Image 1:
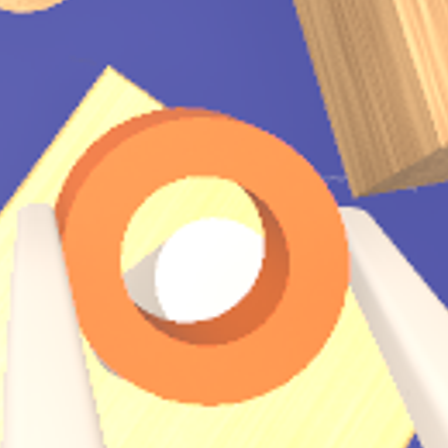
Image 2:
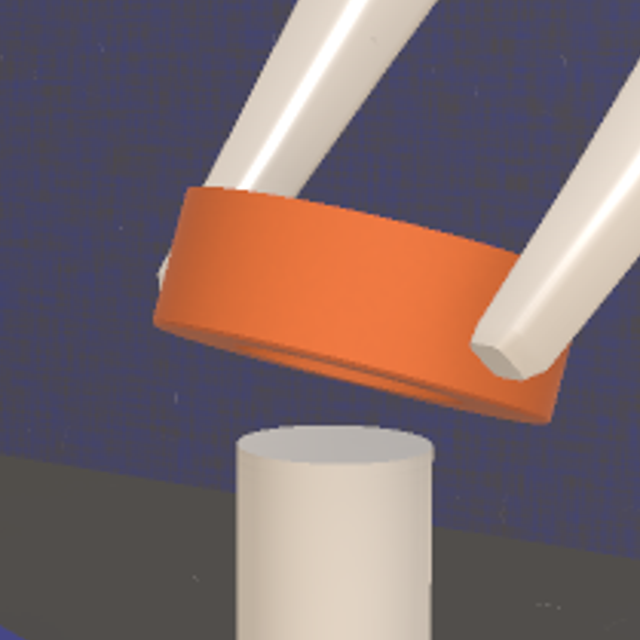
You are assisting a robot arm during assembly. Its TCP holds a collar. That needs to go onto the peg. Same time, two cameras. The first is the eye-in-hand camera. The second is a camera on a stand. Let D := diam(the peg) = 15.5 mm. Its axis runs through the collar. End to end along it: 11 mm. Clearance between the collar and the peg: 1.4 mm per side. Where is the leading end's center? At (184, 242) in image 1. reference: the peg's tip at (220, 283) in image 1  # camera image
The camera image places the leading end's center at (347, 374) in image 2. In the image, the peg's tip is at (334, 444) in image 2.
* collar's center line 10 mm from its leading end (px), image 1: (203, 259)
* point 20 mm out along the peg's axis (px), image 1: (261, 260)
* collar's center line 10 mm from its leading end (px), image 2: (379, 250)
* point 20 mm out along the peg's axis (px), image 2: (335, 198)
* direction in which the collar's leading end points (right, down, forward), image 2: [-0.25, 0.97, 0.00]
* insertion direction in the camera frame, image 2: [0.03, 0.99, 0.17]
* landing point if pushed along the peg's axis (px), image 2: (346, 460)
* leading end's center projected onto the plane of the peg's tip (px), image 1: (173, 250)
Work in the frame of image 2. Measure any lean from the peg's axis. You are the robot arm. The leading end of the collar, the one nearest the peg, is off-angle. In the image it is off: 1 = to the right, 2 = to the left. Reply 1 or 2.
2
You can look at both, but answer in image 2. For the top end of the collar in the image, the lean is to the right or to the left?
right
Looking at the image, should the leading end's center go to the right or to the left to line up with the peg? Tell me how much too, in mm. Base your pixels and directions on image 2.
left, 1 mm
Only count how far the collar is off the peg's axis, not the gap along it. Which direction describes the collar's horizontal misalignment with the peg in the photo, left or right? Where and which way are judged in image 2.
Right
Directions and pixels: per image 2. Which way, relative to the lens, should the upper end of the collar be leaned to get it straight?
Toward the lens
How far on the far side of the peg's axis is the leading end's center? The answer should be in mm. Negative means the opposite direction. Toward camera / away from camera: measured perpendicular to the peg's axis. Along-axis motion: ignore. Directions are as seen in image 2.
-6
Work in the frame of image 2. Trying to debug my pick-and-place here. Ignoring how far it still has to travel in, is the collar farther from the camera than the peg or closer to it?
Closer
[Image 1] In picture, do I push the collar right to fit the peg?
Yes
